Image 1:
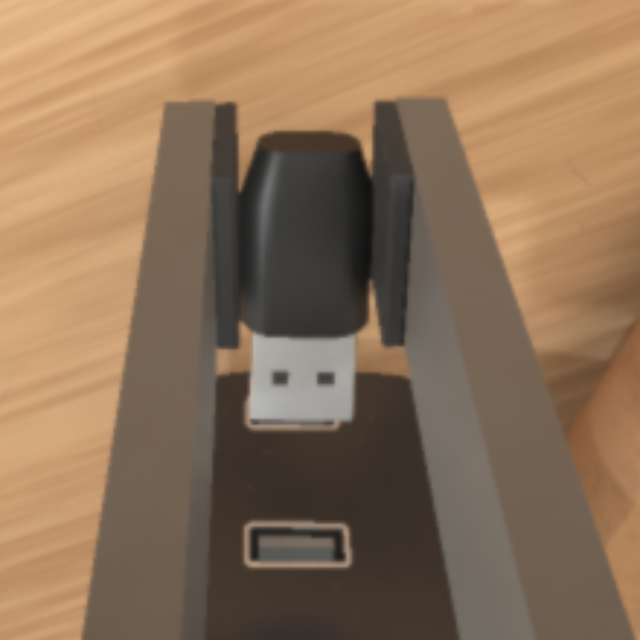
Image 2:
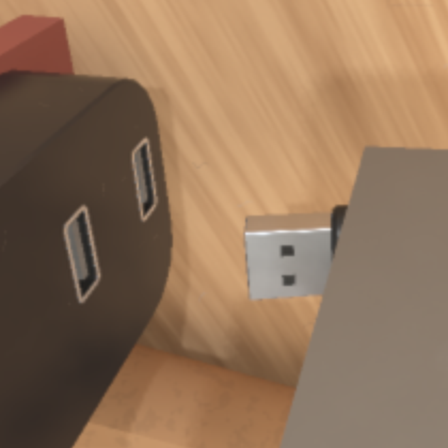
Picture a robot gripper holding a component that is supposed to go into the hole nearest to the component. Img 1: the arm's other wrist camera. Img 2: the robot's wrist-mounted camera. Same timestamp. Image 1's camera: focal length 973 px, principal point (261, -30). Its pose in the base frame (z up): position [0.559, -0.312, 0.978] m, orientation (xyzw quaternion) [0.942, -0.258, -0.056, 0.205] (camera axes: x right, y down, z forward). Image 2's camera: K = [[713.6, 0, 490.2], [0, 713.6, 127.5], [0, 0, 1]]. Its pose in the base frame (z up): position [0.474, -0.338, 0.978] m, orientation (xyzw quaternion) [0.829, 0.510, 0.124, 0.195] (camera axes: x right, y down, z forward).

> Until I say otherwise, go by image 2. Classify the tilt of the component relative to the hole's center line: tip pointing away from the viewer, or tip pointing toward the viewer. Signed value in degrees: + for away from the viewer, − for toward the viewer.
-10
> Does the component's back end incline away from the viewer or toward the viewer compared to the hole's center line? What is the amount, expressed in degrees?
away, 10 deg
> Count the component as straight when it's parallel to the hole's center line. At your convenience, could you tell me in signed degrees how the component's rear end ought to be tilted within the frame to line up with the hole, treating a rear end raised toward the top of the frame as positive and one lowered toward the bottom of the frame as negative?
-7°
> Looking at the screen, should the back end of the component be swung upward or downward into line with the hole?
downward
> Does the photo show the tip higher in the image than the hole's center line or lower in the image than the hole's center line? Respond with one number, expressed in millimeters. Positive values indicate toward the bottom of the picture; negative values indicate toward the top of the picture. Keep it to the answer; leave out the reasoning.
-1
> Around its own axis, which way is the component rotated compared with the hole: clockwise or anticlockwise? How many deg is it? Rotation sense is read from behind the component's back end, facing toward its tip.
0 deg
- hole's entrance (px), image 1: (296, 544)
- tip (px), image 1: (300, 409)
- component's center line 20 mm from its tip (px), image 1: (305, 256)
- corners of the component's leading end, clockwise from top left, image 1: (250, 396), (348, 397), (352, 422), (250, 421)
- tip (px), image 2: (247, 258)
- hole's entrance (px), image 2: (82, 254)
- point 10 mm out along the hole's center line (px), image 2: (154, 258)
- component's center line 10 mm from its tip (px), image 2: (318, 254)
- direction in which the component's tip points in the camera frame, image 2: [-0.97, 0.02, -0.23]
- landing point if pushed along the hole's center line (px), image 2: (86, 247)
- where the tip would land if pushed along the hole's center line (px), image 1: (294, 535)
